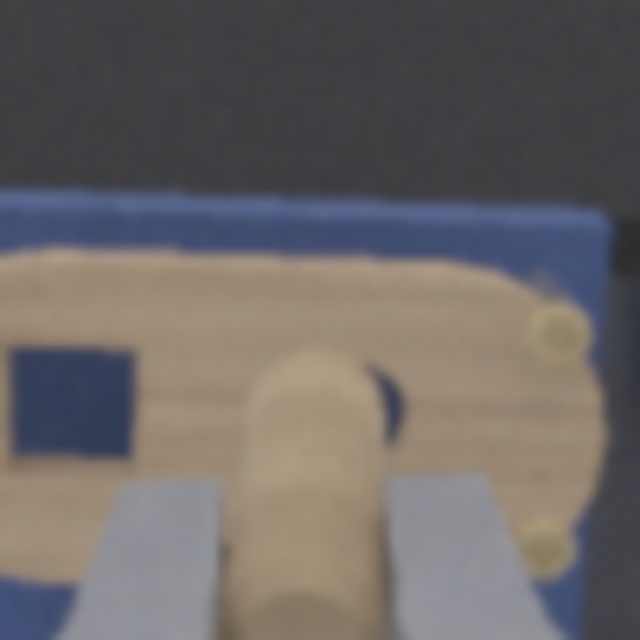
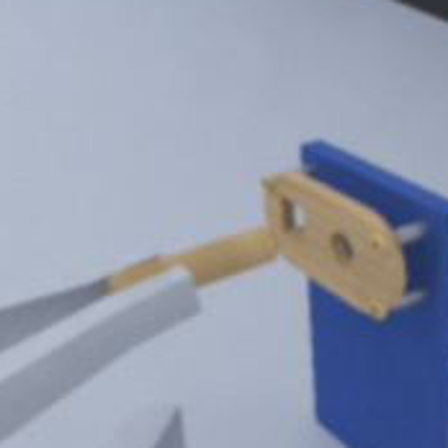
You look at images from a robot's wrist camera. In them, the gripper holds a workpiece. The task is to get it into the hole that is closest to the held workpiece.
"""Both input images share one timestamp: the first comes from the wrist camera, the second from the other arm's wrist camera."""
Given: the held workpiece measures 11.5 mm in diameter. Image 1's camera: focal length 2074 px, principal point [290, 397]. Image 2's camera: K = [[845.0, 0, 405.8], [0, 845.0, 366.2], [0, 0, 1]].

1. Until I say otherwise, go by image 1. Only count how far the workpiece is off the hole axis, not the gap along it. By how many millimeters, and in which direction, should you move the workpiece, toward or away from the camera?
8.3 mm away from the camera

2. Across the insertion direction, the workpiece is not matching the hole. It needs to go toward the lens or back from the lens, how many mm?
Back from the lens, 8.3 mm.

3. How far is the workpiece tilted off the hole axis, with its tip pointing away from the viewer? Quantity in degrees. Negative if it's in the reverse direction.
-2

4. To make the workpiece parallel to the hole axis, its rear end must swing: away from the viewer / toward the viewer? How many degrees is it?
2° toward

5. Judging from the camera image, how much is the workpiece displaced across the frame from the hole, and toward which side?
3.0 mm toward the left

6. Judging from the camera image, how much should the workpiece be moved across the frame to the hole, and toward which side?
3.0 mm toward the right
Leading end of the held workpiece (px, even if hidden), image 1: [317, 404]
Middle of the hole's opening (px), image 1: [351, 419]
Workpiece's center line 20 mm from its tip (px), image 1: [311, 484]
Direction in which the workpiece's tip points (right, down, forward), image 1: [0.03, -0.31, 0.95]
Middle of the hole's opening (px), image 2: [341, 249]
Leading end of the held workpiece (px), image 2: [272, 241]
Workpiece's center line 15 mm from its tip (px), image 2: [228, 256]
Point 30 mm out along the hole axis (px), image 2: [260, 276]
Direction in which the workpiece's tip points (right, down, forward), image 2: [0.79, -0.37, 0.49]
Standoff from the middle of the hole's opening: 22.6 mm
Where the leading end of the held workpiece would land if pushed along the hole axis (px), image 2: [333, 222]
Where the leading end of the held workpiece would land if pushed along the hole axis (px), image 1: [312, 342]

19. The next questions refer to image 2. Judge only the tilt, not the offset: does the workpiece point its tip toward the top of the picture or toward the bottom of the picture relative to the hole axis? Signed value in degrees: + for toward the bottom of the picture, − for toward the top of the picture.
-1

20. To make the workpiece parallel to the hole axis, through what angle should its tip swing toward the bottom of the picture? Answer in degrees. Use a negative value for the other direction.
1
